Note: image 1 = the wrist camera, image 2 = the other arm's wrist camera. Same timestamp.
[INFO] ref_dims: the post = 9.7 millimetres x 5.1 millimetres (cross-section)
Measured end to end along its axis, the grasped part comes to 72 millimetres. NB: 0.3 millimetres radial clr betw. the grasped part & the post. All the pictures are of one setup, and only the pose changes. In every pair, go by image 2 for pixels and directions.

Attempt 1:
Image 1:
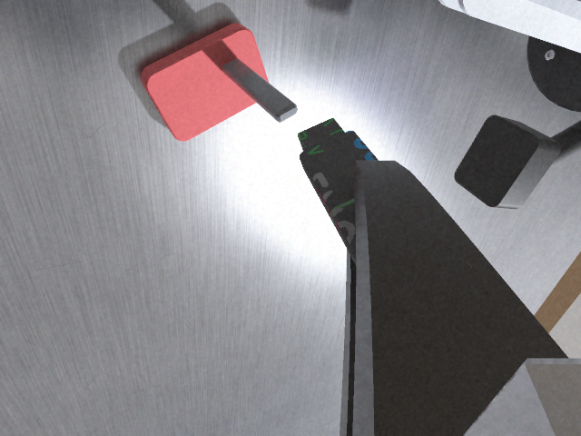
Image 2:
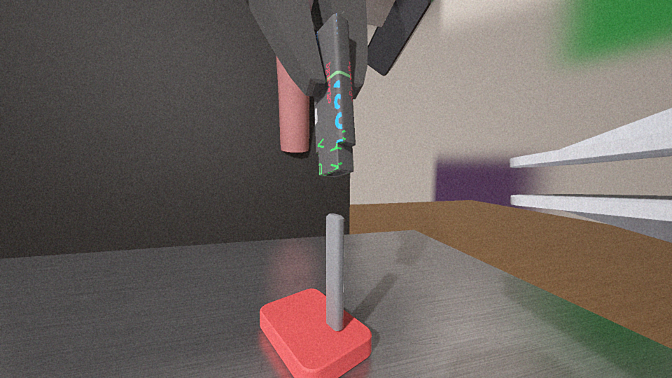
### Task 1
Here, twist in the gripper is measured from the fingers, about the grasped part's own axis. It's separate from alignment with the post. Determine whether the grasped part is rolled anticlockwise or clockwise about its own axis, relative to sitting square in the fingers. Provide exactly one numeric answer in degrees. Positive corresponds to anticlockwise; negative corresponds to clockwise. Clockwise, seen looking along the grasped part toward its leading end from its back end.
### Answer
17
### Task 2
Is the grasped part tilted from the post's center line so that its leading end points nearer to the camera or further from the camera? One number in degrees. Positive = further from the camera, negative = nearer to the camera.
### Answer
-14
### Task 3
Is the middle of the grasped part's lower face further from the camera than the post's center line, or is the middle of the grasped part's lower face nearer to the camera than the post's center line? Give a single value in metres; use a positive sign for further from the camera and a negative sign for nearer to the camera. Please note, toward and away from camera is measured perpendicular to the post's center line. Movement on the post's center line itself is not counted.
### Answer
-0.0015
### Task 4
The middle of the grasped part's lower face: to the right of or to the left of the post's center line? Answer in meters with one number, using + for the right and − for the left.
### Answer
0.0004
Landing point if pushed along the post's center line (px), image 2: [336, 215]
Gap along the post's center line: 0.0191 m

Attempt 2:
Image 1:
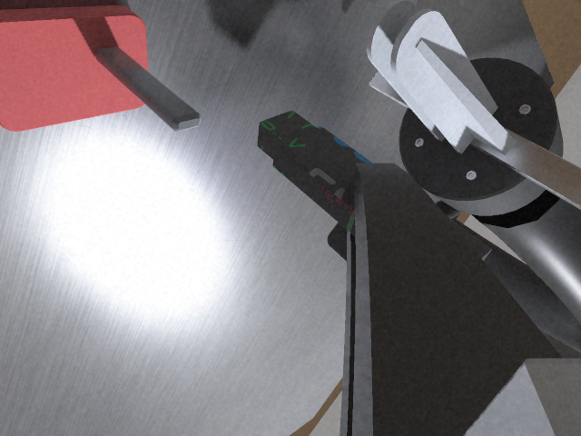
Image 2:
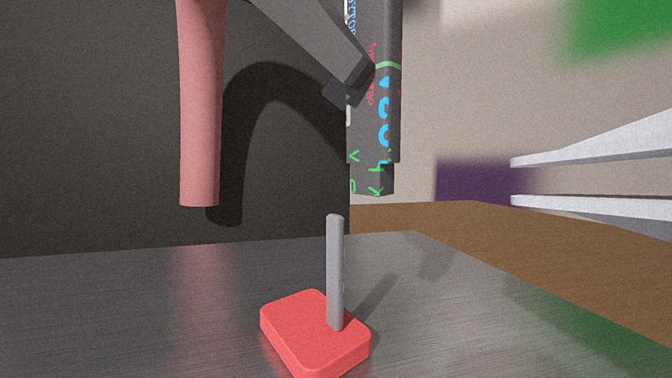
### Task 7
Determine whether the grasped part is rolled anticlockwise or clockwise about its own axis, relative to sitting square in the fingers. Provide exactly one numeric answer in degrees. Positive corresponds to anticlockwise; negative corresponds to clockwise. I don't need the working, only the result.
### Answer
-4
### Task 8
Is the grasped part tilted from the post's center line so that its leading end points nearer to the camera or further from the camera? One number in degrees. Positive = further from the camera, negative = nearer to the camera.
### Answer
2
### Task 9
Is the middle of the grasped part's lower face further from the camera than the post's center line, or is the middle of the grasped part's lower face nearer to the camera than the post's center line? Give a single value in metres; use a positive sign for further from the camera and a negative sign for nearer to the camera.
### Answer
-0.0181
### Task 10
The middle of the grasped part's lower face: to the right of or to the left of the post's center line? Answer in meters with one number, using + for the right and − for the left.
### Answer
0.0153
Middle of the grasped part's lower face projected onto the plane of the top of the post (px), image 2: [371, 225]
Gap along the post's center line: 0.0122 m

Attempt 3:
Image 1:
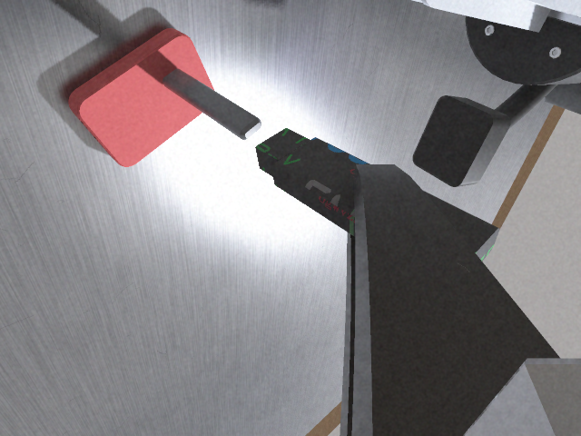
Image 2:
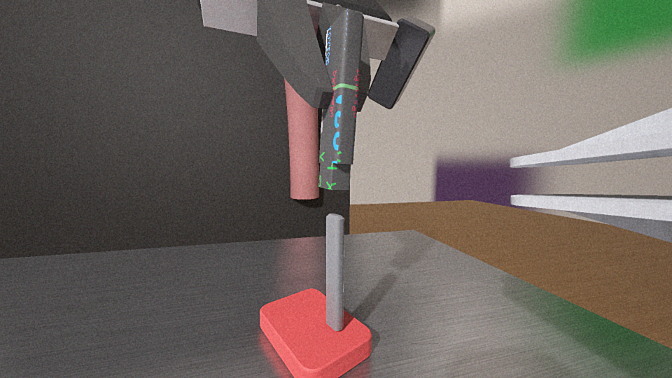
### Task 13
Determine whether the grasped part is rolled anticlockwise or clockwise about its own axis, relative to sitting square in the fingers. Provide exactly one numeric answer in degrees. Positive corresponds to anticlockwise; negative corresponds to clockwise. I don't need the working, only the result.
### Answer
5
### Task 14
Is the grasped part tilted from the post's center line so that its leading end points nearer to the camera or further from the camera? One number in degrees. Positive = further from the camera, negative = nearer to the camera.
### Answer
0
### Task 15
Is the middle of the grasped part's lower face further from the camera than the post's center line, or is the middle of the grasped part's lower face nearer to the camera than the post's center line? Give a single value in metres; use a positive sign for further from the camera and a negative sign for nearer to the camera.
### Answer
0.0011
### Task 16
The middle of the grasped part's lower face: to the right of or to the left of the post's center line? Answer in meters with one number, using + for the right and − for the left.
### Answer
-0.0009
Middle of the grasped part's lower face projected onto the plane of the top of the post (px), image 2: [333, 214]
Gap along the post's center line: 0.0121 m
